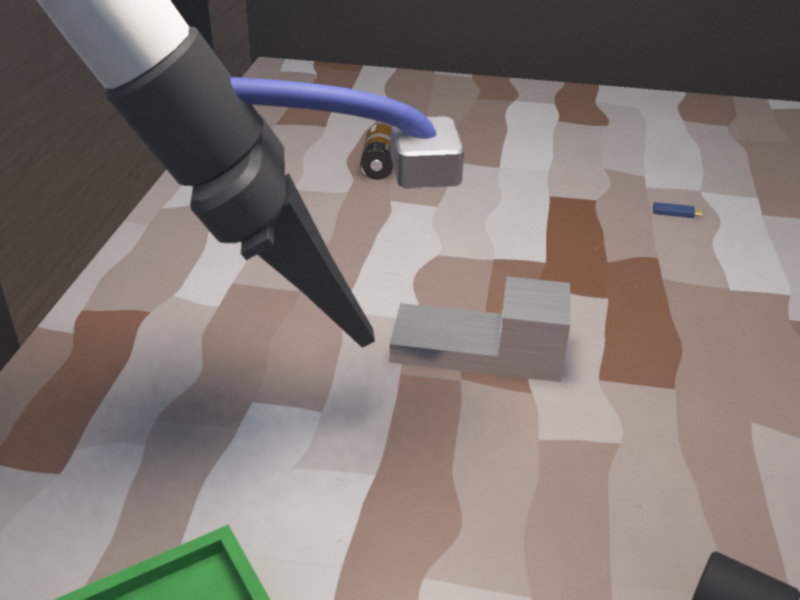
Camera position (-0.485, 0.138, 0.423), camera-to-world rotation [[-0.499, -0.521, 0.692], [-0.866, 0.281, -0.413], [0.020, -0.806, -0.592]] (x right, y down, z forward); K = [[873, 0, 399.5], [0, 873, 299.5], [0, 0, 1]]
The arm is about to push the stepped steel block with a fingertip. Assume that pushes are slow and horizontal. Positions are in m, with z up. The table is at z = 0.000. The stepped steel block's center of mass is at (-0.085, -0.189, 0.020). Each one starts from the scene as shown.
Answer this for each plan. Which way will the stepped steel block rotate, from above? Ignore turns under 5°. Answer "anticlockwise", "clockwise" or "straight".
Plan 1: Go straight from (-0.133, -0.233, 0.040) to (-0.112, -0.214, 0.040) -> straight
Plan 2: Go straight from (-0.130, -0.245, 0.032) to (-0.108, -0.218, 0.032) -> straight
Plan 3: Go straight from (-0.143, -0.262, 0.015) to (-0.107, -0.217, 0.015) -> straight
